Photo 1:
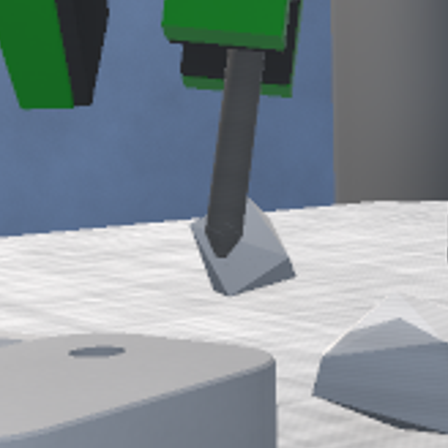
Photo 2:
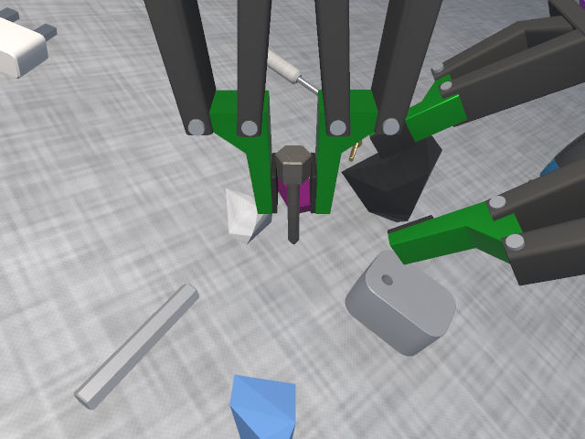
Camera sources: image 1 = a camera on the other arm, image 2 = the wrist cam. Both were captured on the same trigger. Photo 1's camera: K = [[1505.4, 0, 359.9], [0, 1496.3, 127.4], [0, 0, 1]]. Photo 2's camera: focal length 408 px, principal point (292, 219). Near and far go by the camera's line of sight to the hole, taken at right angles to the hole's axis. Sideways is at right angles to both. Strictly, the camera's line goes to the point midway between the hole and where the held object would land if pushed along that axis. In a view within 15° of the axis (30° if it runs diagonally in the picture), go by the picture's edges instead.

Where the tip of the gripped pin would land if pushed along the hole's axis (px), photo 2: (291, 247)
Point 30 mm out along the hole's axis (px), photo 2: (425, 239)
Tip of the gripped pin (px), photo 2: (293, 243)
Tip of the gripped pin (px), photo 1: (220, 257)
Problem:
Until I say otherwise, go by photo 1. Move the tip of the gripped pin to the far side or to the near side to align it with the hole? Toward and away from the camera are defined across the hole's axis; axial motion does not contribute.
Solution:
Near side
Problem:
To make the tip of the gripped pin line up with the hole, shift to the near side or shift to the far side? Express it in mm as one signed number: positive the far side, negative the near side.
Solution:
-41.1
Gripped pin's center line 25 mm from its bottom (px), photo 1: (245, 59)
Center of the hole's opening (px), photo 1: (97, 352)
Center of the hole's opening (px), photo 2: (387, 279)
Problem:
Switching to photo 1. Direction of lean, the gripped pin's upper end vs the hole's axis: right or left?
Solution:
Right
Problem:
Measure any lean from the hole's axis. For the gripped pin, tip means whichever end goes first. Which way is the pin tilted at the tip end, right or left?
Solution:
Left
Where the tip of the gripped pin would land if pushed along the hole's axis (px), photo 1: (221, 282)
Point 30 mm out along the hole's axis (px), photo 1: (88, 23)
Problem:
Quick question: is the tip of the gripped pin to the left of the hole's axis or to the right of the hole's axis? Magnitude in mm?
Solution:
Right, 12.9 mm
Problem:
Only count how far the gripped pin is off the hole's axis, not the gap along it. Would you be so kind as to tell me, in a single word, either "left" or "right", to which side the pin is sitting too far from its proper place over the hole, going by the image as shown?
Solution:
right
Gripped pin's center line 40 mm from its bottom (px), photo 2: (293, 161)
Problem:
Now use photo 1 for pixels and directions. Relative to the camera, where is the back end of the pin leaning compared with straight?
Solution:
Away from the camera
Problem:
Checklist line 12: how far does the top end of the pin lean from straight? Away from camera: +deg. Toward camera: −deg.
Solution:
17°
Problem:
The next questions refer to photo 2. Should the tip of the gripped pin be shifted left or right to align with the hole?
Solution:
Right
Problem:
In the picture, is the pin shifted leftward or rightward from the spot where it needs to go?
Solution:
It's shifted leftward.
